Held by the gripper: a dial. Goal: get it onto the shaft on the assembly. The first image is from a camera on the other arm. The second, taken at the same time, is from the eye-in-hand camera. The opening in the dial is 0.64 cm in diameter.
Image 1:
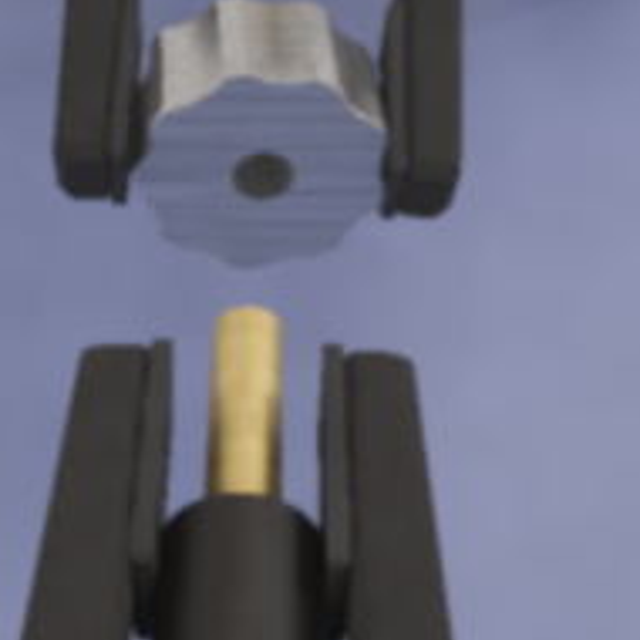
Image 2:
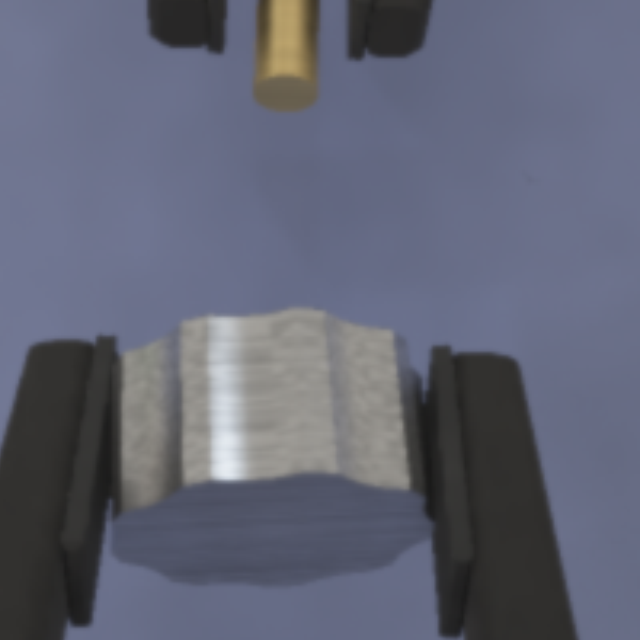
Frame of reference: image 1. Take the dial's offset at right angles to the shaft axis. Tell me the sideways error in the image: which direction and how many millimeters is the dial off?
Right, 1.0 mm
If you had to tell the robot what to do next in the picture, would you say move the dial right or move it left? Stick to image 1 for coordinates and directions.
I'd say move it left.
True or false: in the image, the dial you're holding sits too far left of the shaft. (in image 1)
False
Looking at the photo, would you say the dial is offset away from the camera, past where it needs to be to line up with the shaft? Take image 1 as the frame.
Yes
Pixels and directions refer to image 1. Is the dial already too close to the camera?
No
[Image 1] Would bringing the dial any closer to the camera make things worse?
No
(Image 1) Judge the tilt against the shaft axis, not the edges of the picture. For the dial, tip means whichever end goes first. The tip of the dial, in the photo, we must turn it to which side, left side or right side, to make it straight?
left
